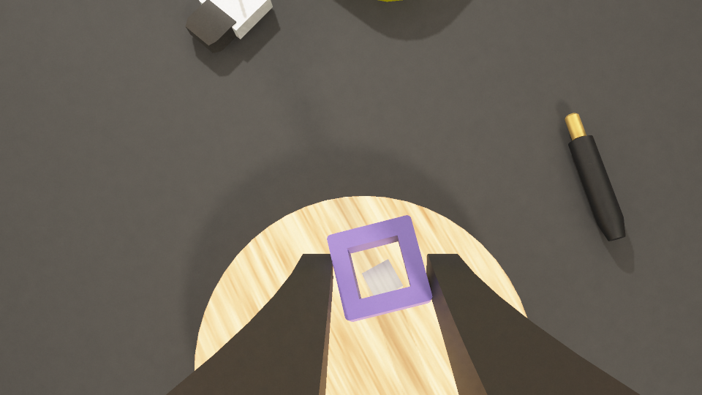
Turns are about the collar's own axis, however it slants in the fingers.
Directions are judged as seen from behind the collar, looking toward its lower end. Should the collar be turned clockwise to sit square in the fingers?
yes
